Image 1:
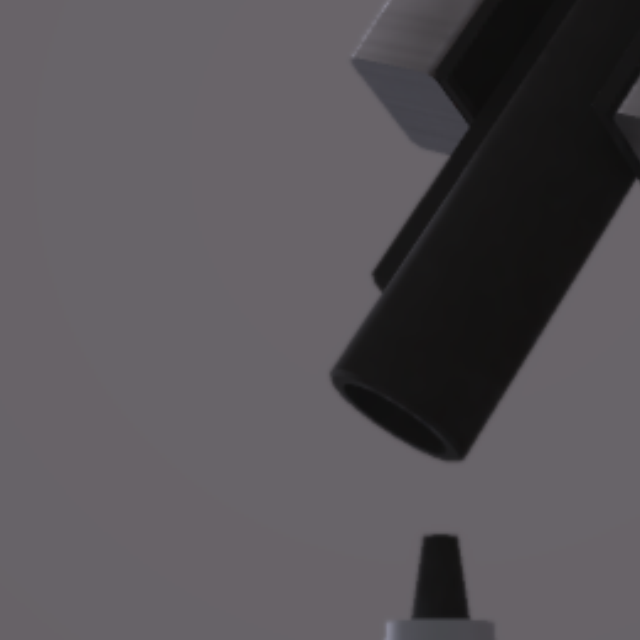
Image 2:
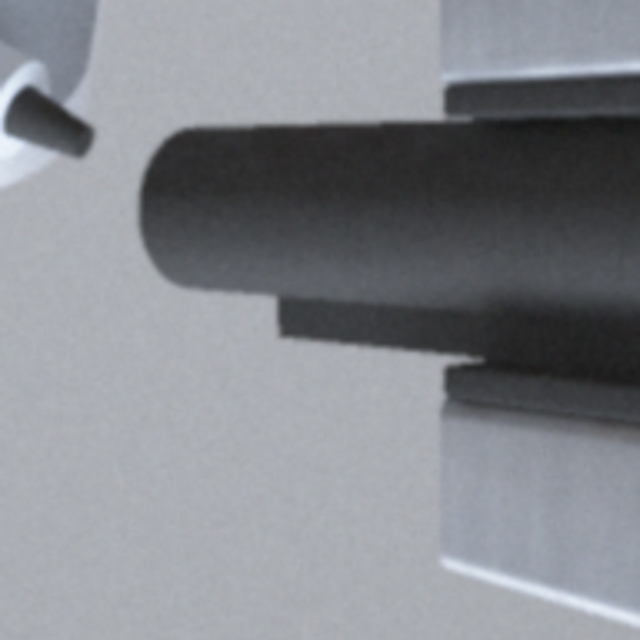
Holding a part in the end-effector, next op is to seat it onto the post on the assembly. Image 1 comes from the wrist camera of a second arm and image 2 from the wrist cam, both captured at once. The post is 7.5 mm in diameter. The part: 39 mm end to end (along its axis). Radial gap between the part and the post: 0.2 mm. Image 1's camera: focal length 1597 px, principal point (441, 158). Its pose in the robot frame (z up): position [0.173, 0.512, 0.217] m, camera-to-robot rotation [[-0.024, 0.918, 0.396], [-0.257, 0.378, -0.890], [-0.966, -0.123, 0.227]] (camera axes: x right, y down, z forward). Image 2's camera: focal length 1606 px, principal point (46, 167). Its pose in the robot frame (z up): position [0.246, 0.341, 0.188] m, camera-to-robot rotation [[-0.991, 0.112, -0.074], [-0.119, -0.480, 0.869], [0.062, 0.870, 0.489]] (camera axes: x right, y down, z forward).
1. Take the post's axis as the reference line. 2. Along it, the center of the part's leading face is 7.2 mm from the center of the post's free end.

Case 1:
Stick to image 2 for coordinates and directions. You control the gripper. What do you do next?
Tilt the part's tail end 17 degrees toward the bottom of the picture and 27 degrees to the far side, pivoting on its leading end. Move the part 0.7 mm toward the top of the picture and 3.3 mm to the near side. Then slide it straight on.
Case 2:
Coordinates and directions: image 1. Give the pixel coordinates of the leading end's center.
(394, 419)
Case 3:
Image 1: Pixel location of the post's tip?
(440, 536)
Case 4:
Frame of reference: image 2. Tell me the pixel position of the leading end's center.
(192, 208)
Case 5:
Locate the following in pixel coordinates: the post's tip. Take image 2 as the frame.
(85, 143)
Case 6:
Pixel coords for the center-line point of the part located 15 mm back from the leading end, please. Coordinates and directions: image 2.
(383, 213)
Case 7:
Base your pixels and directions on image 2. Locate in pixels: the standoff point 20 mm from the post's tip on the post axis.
(366, 279)
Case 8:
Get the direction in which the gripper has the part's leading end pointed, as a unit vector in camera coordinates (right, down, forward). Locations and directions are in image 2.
[-0.65, 0.00, 0.76]
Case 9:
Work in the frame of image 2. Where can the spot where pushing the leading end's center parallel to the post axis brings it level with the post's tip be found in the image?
(99, 162)
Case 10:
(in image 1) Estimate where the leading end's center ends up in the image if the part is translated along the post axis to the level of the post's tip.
(393, 533)
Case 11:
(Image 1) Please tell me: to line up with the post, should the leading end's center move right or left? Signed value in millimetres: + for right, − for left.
+3.0
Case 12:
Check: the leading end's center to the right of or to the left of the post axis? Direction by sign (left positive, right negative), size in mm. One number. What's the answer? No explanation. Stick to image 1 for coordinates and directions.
+3.0
